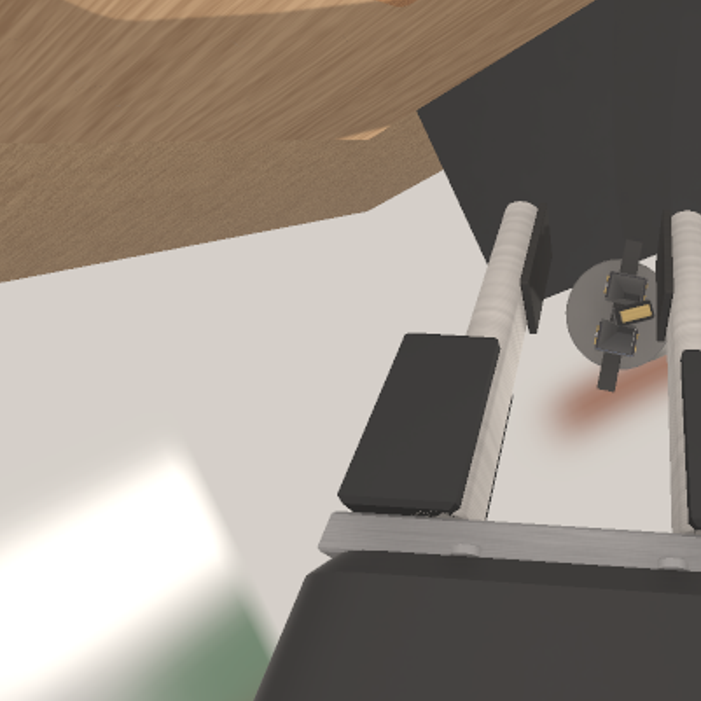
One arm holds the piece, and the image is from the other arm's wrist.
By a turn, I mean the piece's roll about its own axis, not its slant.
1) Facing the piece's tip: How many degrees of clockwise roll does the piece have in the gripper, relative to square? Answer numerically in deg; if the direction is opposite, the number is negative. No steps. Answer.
-25
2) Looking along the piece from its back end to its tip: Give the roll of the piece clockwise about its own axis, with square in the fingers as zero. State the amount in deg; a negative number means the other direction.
25
